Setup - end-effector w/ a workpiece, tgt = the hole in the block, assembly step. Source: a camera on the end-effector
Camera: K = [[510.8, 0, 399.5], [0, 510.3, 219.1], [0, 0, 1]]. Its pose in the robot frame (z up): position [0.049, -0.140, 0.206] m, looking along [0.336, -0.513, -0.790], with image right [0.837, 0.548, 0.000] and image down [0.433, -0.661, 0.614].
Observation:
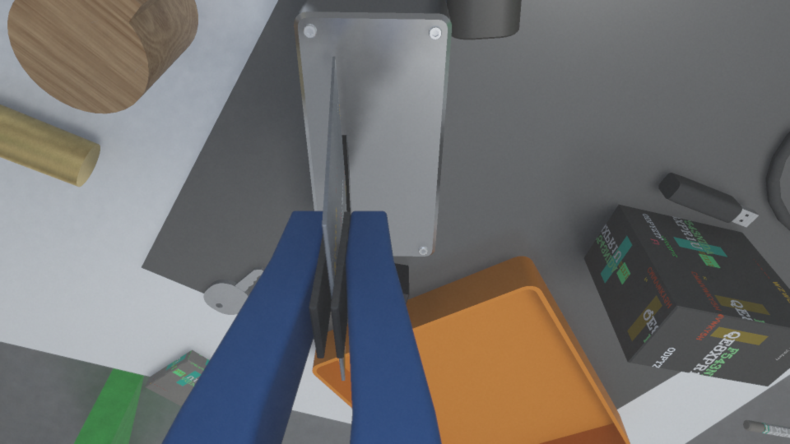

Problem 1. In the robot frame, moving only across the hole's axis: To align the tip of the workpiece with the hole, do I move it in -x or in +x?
+x
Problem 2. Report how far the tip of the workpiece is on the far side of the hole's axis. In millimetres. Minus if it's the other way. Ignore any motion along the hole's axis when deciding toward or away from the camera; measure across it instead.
-31.8
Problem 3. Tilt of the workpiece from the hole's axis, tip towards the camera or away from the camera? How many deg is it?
Towards, 1°
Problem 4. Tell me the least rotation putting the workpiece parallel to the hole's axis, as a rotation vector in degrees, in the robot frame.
[1, -5, 0]
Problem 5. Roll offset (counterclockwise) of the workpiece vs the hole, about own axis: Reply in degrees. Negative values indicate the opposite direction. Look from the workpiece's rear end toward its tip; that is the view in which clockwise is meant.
1
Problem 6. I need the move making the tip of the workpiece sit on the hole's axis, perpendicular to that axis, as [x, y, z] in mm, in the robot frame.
[18.1, -27.1, 0.0]
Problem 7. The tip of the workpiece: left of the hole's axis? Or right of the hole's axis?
Left
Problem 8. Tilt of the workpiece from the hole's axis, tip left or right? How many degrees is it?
Left, 5°
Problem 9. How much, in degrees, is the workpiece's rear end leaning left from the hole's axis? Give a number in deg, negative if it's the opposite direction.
-5
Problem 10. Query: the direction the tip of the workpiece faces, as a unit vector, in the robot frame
[-0.08, -0.02, -1.00]
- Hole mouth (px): (347, 195)
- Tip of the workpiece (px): (340, 129)
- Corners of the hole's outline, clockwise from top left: (341, 137), (346, 137), (352, 245), (348, 245)
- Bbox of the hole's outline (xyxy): [341, 137, 352, 245]
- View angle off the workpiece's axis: 29°
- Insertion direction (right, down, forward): [0.00, -0.61, 0.79]
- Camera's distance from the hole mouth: 20.9 cm
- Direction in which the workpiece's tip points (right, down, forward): [-0.08, -0.63, 0.77]
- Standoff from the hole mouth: 4.5 mm
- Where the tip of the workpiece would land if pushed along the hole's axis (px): (341, 123)
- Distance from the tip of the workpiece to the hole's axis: 32.6 mm
